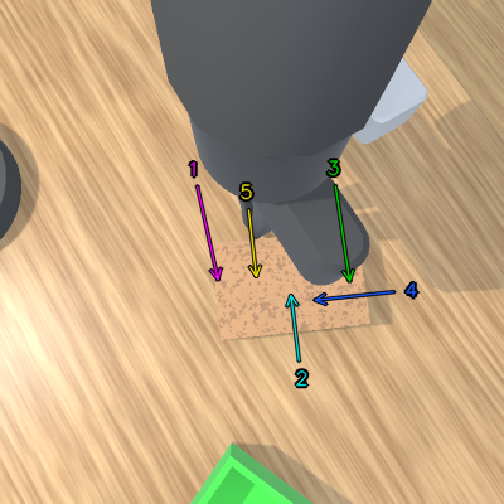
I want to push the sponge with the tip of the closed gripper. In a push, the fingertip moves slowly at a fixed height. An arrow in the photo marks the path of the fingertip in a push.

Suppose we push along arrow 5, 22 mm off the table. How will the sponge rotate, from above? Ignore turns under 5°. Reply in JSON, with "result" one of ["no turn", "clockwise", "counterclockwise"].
{"result": "counterclockwise"}

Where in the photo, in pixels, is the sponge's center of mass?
[288, 285]

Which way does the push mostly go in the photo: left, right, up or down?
down

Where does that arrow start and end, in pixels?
From [248, 209] to [256, 276]
